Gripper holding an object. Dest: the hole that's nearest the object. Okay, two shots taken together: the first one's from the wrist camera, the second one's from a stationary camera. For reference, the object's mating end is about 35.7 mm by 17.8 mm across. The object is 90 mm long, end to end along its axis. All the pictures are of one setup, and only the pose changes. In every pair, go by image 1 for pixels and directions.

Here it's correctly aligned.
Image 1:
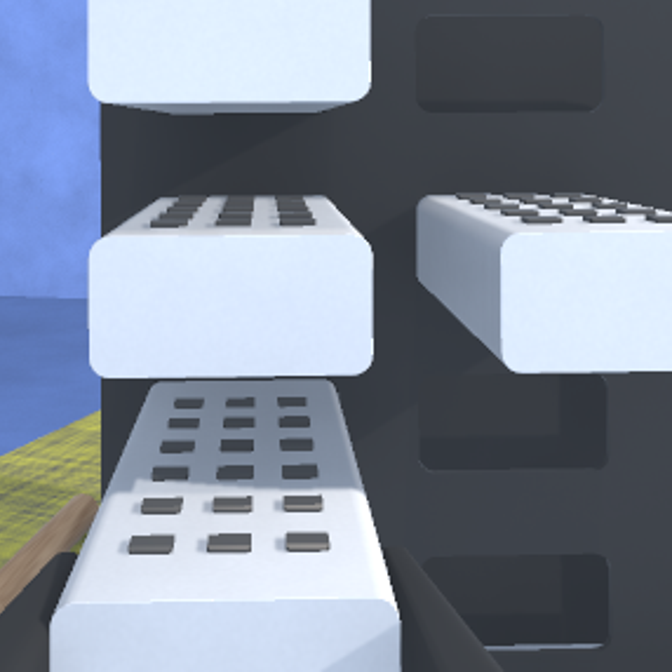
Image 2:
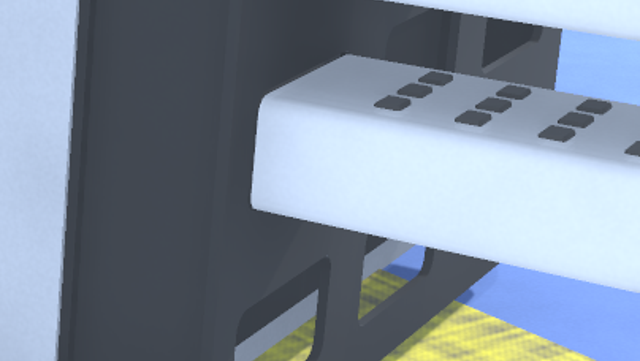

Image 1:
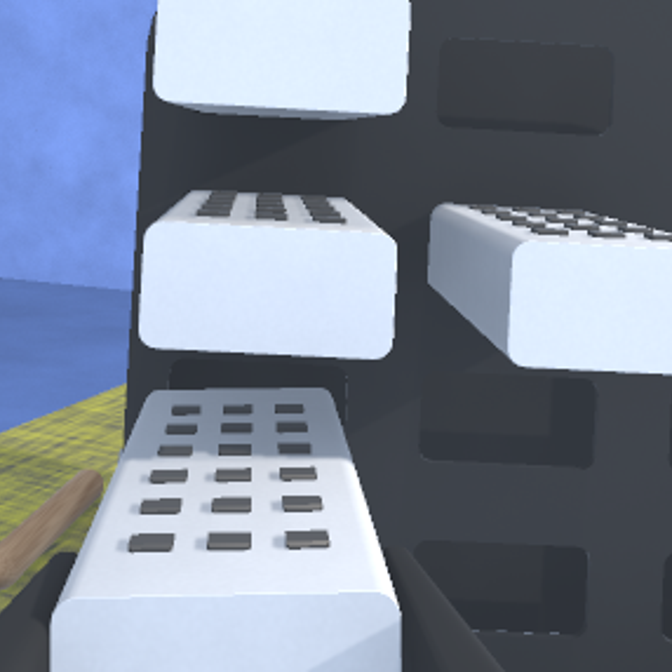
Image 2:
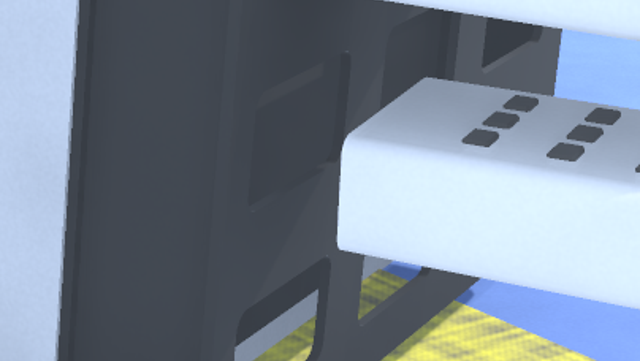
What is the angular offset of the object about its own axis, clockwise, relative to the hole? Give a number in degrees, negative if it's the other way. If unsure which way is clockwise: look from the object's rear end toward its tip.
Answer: -4

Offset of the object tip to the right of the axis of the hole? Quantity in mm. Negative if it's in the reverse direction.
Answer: -3.2

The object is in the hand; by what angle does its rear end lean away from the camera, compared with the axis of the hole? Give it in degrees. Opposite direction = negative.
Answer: -1

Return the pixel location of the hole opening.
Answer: [257, 408]

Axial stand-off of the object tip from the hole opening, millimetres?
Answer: 14.8 mm

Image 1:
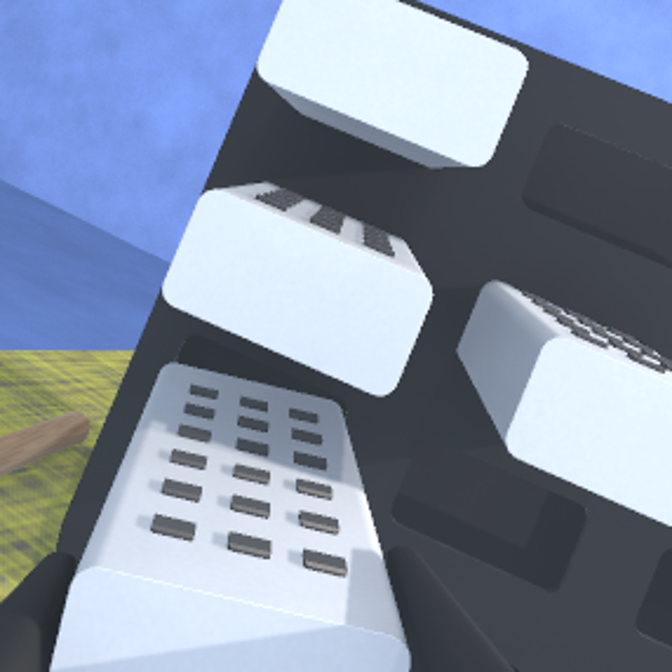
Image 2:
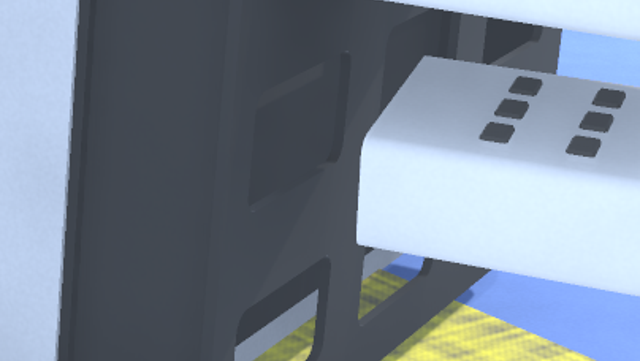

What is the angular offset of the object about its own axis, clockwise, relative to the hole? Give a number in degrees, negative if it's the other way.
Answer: -9

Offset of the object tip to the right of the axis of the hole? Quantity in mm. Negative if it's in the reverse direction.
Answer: 0.0

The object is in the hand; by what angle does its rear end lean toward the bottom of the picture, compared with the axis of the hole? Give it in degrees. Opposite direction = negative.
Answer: +2

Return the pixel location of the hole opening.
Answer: [251, 408]

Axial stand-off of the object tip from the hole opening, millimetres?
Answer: 14.7 mm

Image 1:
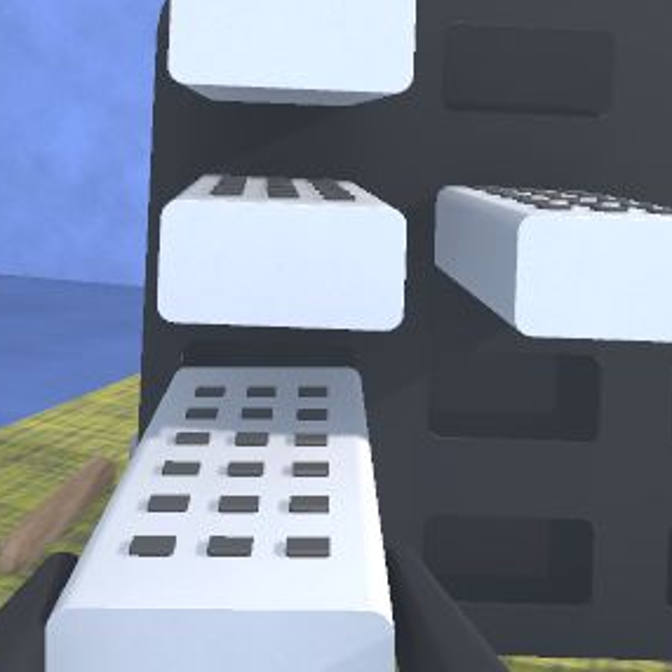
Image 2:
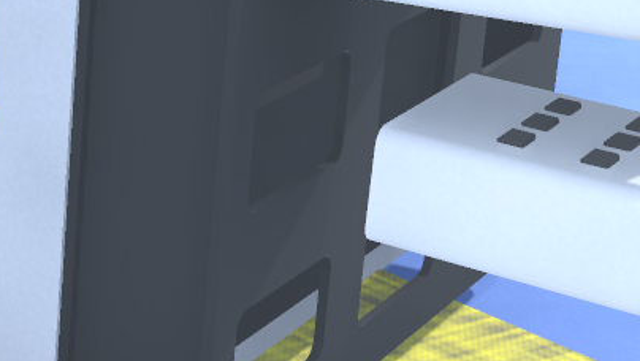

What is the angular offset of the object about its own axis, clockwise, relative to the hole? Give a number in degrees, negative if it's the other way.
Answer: -3

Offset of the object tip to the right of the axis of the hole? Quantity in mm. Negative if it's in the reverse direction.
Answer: -0.5

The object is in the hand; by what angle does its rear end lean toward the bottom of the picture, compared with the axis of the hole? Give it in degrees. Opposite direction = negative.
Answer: +2

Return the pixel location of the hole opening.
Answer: [268, 387]

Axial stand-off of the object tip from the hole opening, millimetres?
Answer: 19.4 mm

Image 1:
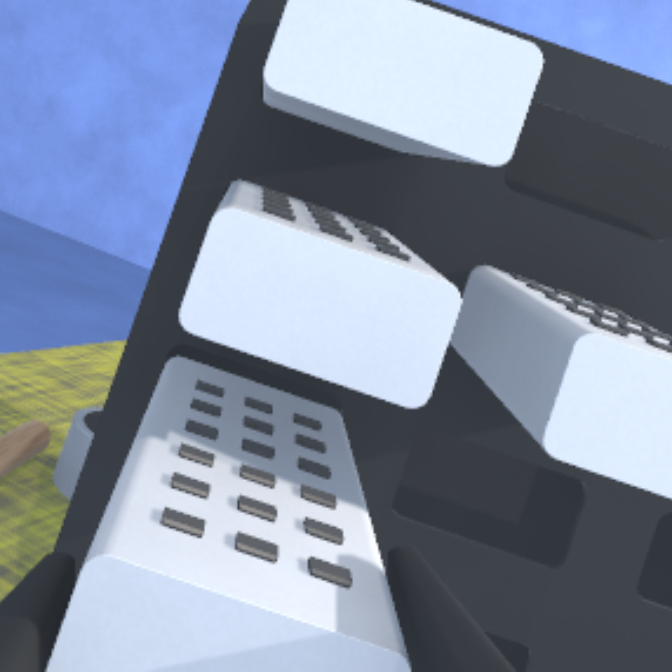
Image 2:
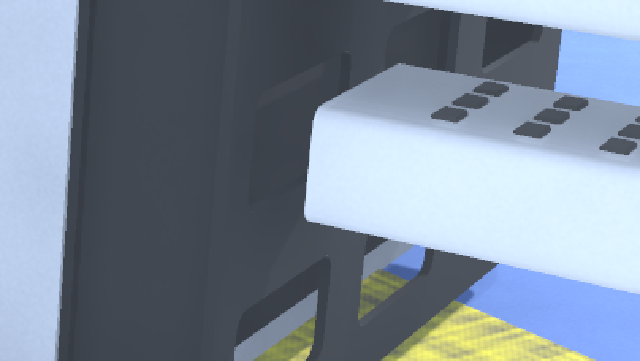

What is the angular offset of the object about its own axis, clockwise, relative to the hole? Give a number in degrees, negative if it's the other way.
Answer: 0

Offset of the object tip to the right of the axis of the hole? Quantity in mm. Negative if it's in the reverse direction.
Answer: -0.1

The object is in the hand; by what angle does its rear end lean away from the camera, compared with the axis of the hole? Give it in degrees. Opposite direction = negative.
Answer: 0

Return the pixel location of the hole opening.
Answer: [244, 414]

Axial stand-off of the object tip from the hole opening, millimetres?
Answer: 8.7 mm

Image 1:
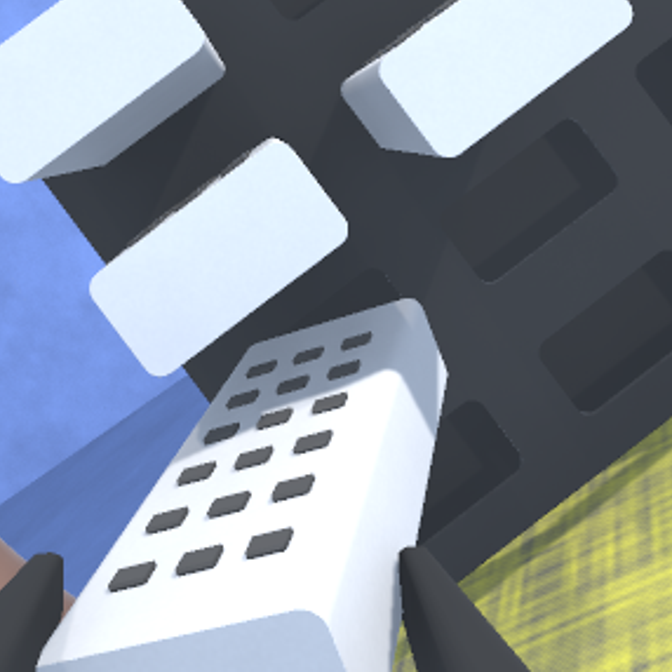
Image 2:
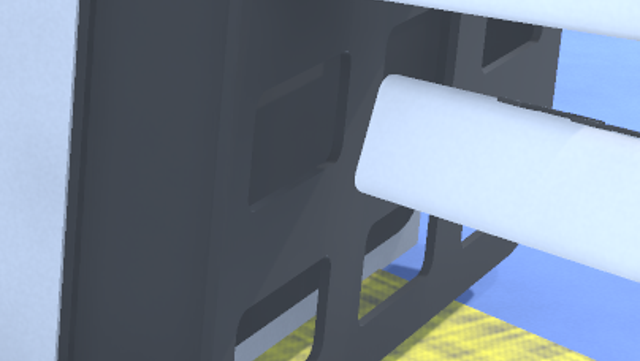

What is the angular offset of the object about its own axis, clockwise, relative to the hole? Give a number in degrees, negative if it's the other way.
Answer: +16

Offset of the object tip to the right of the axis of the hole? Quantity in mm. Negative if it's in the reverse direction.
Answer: +0.9

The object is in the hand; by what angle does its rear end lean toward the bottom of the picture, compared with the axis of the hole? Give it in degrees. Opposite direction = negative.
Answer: +10

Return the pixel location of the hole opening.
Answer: [332, 351]

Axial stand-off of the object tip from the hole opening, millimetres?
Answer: 21.0 mm
